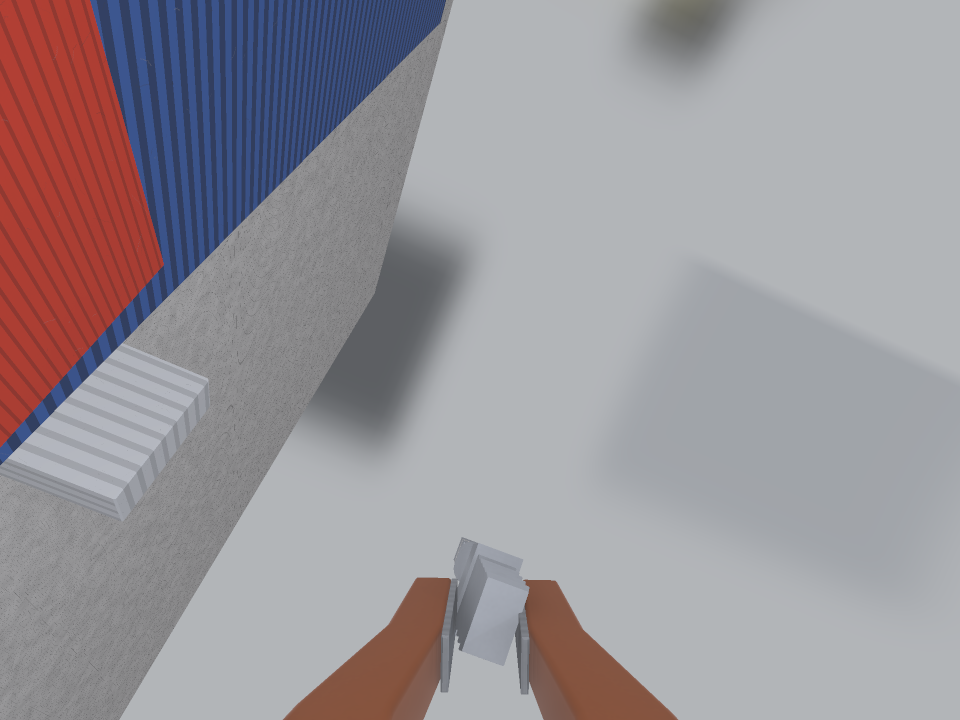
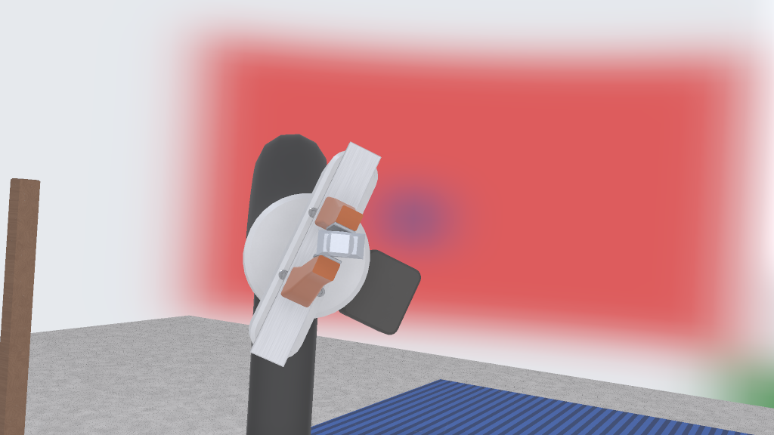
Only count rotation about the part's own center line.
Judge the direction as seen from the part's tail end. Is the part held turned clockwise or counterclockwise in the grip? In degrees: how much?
20° clockwise

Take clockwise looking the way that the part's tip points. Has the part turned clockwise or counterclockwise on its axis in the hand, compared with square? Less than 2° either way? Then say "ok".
Clockwise

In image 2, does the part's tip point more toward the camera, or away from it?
Toward
